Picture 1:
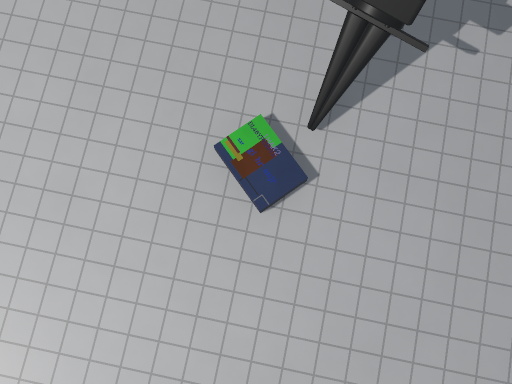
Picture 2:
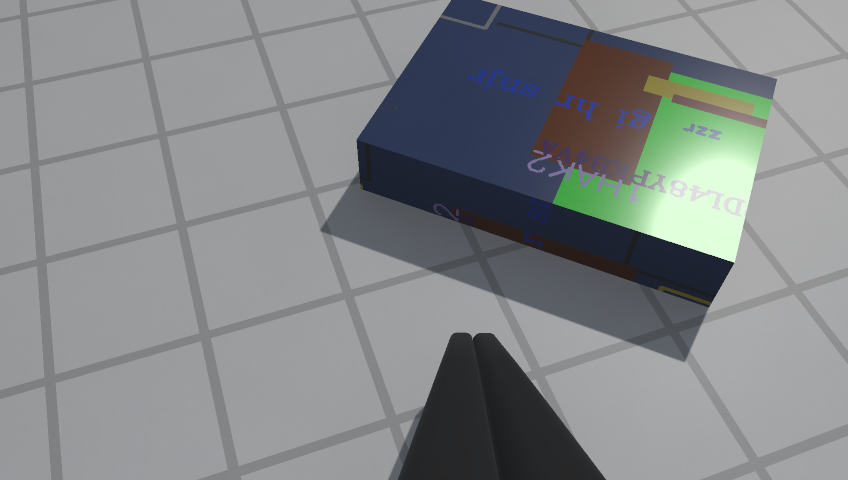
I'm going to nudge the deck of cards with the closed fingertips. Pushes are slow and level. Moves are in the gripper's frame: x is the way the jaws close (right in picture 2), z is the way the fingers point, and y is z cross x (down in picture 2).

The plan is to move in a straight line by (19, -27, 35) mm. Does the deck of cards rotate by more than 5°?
No.
